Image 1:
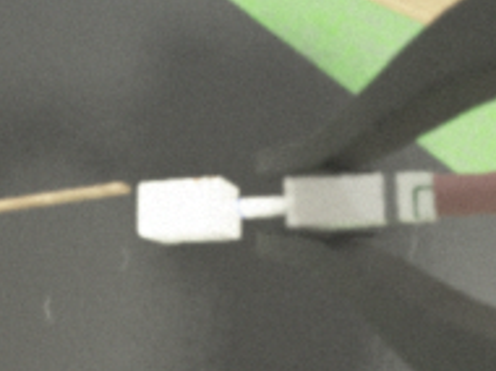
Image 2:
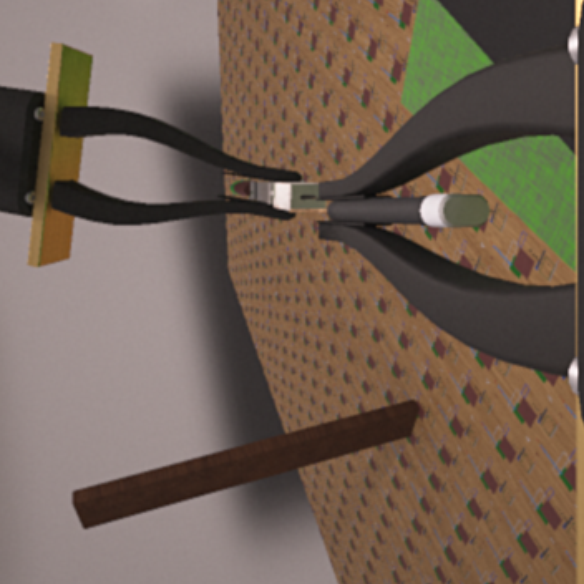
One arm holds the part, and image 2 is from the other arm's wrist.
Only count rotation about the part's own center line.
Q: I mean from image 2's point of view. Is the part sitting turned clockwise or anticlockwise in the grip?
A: Anticlockwise
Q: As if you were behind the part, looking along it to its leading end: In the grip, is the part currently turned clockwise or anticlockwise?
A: Clockwise
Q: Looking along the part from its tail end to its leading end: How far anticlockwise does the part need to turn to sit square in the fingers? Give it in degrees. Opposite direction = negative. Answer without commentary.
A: 8
